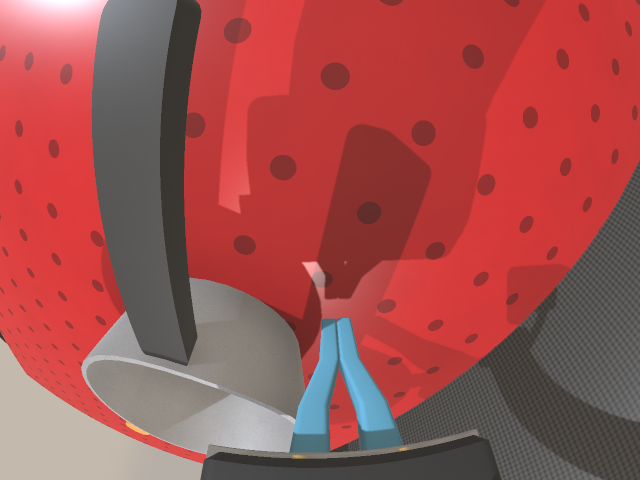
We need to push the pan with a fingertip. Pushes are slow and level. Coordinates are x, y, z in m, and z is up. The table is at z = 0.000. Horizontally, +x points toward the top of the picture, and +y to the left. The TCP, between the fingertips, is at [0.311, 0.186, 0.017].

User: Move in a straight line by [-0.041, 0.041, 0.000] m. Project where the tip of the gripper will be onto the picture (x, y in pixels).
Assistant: [271, 364]

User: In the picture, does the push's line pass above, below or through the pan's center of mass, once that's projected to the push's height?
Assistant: Below it

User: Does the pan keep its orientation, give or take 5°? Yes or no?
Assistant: No

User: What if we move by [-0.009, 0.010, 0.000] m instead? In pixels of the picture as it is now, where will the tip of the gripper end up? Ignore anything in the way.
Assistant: [318, 335]

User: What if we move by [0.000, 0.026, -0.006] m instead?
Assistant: [289, 318]

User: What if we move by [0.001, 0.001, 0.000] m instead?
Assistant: [334, 323]

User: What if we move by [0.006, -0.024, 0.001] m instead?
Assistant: [381, 317]
